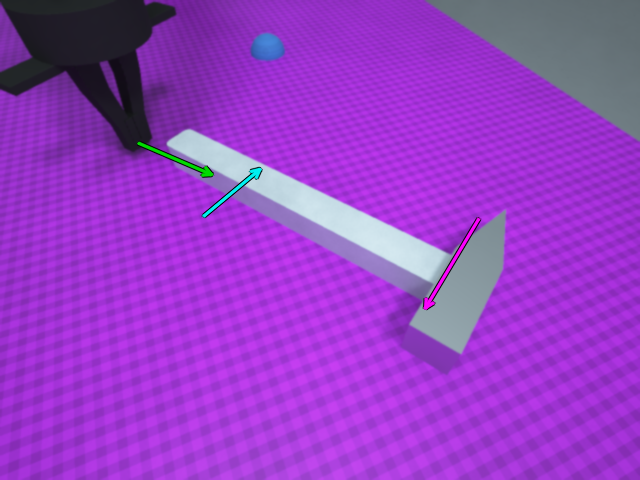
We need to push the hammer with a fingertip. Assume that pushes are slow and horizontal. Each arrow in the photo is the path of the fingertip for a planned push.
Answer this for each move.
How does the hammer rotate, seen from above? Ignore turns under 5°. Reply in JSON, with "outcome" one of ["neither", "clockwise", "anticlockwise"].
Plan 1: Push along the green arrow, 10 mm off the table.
{"outcome": "neither"}
